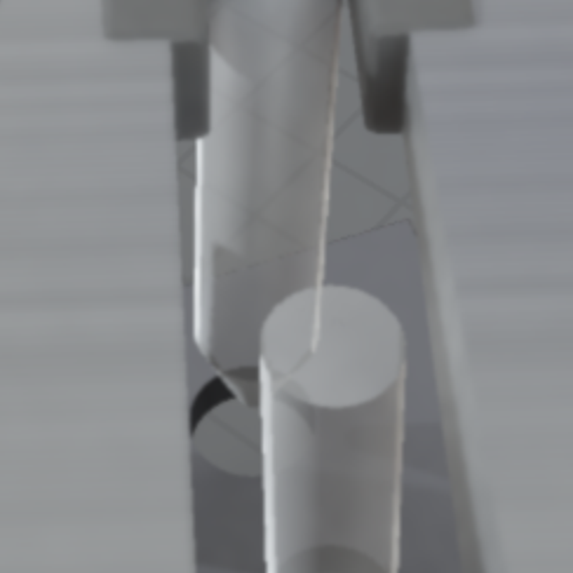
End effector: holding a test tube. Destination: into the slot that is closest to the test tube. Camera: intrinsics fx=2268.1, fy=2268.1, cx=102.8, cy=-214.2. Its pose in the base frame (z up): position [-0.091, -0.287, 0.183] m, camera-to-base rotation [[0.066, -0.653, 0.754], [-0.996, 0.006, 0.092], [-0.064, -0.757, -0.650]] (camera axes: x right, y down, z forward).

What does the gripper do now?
Swing the test tube's rear end 3° left, pivoting on its lower end. Then push it straight in.

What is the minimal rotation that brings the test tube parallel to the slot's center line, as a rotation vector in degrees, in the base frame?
[-3, 0, 0]

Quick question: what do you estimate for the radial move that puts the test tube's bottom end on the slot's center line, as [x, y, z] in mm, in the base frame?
[0.3, 0.2, 0.0]

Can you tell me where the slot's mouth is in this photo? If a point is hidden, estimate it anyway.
(252, 420)

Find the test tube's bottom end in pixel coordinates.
(253, 394)

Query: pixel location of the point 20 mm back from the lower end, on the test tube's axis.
(260, 236)

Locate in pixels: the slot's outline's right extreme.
(315, 418)

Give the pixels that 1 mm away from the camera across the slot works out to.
10.7

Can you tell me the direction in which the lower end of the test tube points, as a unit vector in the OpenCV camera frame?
[0.02, 0.76, 0.65]

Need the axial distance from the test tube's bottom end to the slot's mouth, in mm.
3.9

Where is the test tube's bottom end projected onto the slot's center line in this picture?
(251, 391)

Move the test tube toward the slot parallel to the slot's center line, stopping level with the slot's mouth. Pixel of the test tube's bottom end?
(254, 422)
